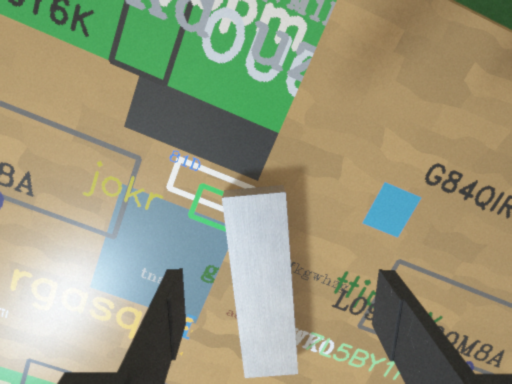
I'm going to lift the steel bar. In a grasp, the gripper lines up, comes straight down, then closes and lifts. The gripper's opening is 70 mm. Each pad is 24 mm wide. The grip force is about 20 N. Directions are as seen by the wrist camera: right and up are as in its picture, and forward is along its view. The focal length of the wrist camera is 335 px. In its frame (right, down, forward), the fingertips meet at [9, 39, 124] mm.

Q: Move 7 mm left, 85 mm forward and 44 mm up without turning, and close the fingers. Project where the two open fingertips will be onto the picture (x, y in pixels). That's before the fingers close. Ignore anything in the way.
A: [202, 183] and [315, 183]

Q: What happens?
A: It swings in the fingers, since they grip too far from its center of mass.

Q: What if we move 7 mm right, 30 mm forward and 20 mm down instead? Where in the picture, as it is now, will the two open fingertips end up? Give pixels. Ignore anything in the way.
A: [214, 320] and [367, 321]

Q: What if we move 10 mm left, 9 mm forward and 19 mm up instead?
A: [164, 241] and [340, 242]

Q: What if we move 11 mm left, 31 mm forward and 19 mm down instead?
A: [175, 316] and [328, 317]

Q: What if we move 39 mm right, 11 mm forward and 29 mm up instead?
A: [287, 215] and [461, 216]
